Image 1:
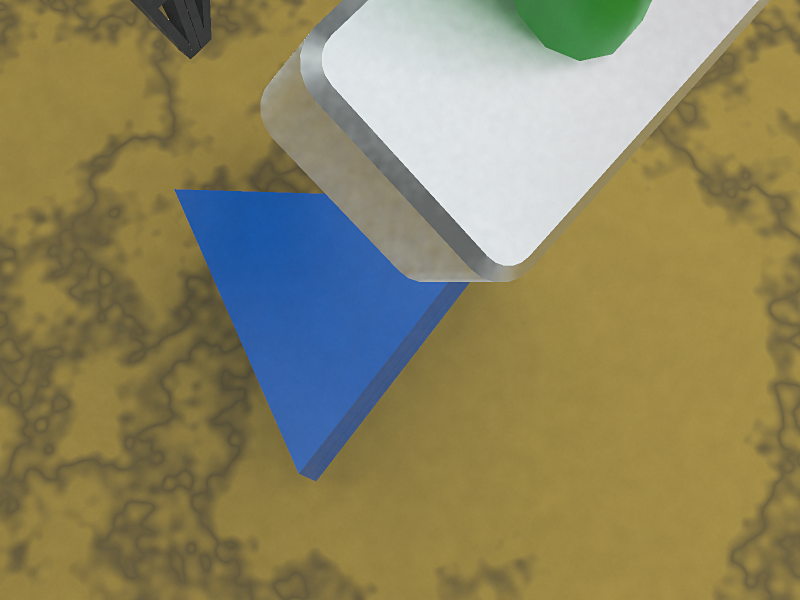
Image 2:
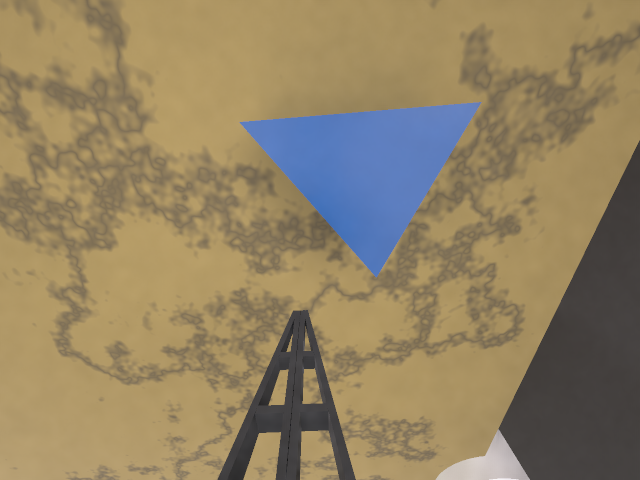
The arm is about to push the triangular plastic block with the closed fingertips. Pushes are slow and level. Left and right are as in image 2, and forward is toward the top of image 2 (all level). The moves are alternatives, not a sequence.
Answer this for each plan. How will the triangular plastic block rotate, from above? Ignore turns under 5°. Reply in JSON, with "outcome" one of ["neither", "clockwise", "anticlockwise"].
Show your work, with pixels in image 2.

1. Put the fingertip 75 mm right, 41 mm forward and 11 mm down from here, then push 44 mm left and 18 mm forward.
Center of mass: (357, 169)
Path: (445, 233) to (362, 198)
Looking along the push, its line passes 11 mm left of the center of mass.
Pushing on the left turns it clockwise.
Answer: {"outcome": "clockwise"}

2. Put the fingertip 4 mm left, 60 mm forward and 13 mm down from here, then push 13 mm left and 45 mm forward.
Center of mass: (357, 169)
Path: (288, 195) to (249, 84)
Looking along the push, its line passes 33 mm left of the center of mass.
Pushing on the left turns it clockwise.
Answer: {"outcome": "clockwise"}

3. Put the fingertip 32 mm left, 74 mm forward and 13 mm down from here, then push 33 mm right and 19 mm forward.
Center of mass: (357, 169)
Path: (226, 165) to (298, 119)
Looking along the push, its line passes 29 mm left of the center of mass.
Pushing on the left turns it clockwise.
Answer: {"outcome": "clockwise"}

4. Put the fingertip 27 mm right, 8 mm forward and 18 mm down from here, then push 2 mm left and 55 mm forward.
Center of mass: (357, 169)
Path: (348, 280) to (349, 187)
Looking along the push, its line passes 1 mm left of the center of mass.
The fingertip meets that side 52° from head-on, so it slides along it, and the force ends up right of the center of mass.
That turns it counterclockwise.
Answer: {"outcome": "anticlockwise"}

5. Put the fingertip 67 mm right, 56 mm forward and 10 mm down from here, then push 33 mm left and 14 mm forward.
Center of mass: (357, 169)
Path: (437, 204) to (372, 175)
The line of the push goes through the center of mass.
That leaves almost no lever to turn it.
Answer: {"outcome": "neither"}

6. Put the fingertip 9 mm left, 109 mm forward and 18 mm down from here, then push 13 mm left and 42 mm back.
Center of mass: (357, 169)
Path: (272, 76) to (253, 180)
Looking along the push, its line passes 44 mm right of the center of mass.
Pushing on the right turns it counterclockwise.
Answer: {"outcome": "anticlockwise"}
